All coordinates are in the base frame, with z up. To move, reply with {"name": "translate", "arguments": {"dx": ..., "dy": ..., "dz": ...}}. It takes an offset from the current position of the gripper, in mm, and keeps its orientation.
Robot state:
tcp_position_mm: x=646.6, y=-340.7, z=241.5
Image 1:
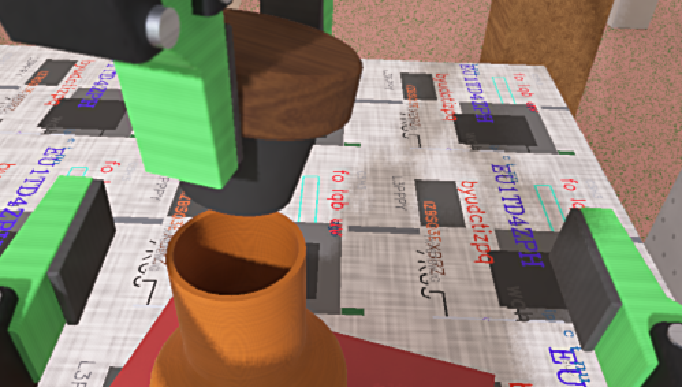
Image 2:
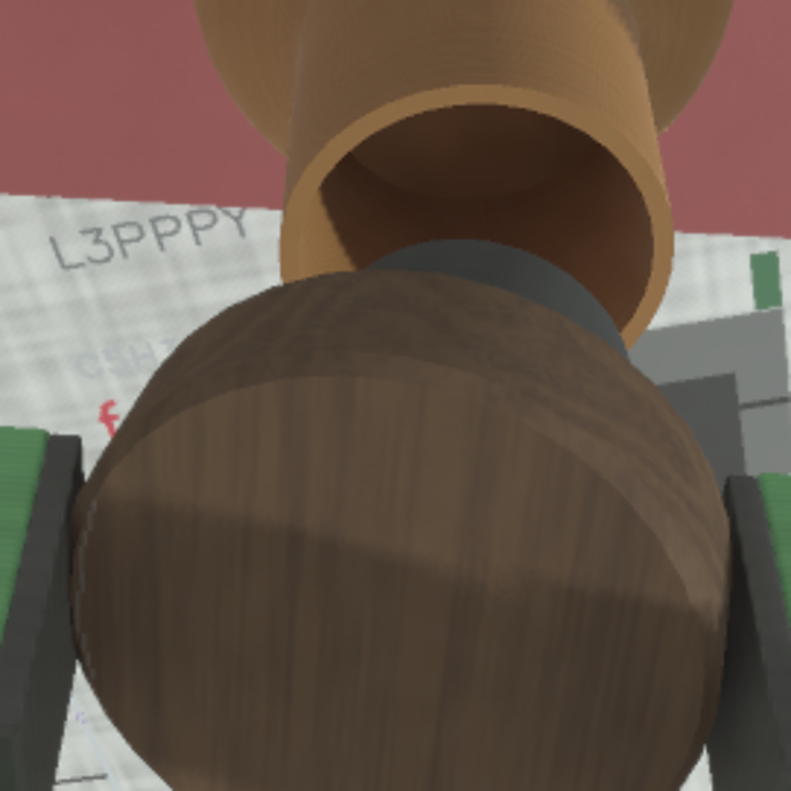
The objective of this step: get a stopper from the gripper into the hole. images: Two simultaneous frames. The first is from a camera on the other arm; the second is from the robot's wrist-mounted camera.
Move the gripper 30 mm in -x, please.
{"name": "translate", "arguments": {"dx": -30.0, "dy": 0.0, "dz": 0.0}}
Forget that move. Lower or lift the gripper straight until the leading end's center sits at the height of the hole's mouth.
{"name": "translate", "arguments": {"dx": 0.0, "dy": 0.0, "dz": -18.9}}
